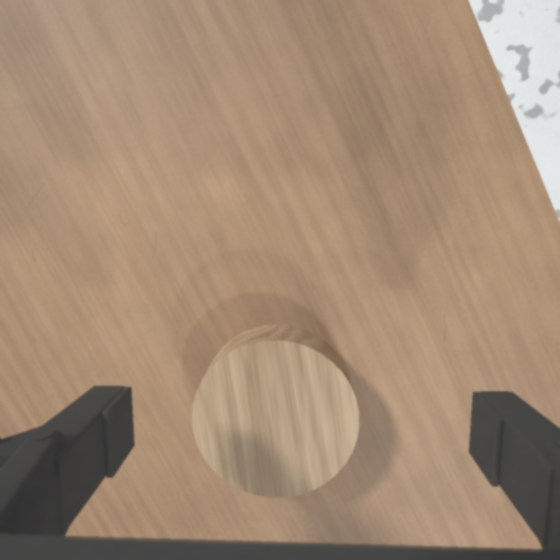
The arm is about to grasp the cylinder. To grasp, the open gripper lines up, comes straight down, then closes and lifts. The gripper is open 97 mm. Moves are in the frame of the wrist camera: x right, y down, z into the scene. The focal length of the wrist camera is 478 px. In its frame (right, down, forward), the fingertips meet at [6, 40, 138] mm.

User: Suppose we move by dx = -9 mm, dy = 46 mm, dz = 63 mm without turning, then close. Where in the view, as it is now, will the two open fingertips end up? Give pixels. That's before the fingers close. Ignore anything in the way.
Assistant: [157, 481] and [387, 486]

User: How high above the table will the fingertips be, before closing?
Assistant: 8 mm

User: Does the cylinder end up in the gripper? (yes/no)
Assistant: no

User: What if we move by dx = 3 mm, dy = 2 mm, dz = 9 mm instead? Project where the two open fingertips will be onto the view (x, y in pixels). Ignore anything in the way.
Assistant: [151, 413] and [467, 418]

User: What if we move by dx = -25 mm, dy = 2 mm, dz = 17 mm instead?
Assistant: [74, 406] and [372, 411]

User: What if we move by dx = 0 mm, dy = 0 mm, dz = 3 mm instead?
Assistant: [136, 413] and [465, 418]

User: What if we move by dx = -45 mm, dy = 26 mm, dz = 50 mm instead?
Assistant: [59, 445] and [303, 450]

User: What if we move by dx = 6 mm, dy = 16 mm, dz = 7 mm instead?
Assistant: [158, 462] and [479, 469]

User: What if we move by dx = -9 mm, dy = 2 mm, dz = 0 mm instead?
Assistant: [102, 424] and [438, 430]
